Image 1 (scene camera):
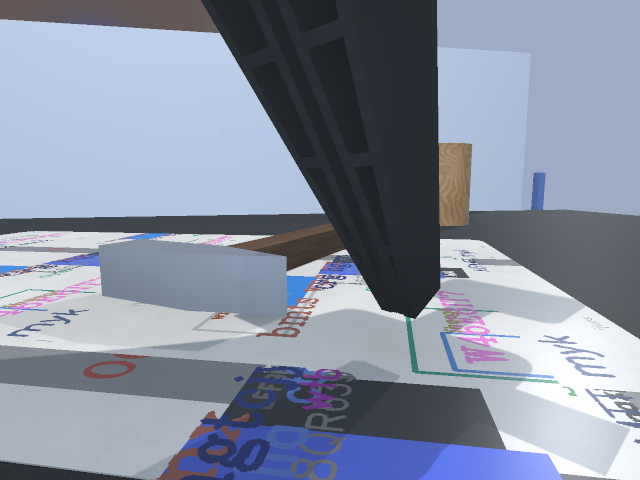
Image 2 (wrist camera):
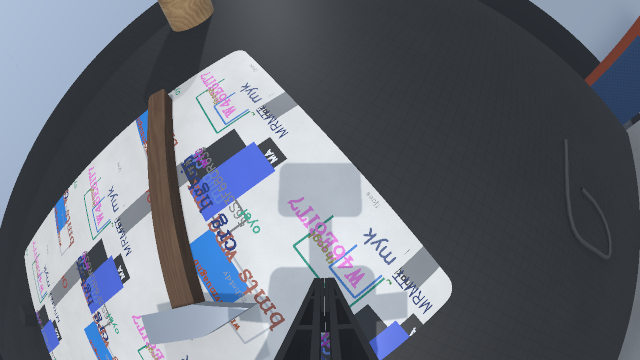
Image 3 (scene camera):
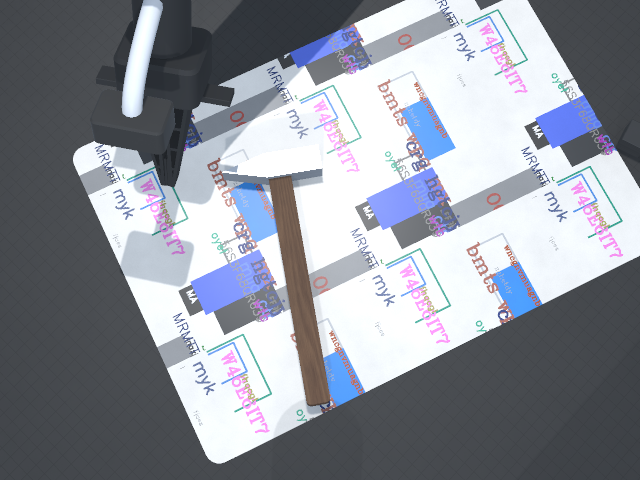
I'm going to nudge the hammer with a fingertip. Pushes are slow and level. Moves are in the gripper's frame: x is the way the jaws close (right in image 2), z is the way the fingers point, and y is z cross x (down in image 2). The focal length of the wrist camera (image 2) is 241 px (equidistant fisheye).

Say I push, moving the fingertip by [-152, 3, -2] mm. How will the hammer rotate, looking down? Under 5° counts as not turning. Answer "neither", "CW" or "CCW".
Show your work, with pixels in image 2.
The push goes from [324, 288] to [124, 271].
In image 2, it goes mostly left.
The center of mass is at [183, 301].
The push's line passes above the center of mass.
Pushing left, above the center of mass, turns it counterclockwise.
Answer: CCW
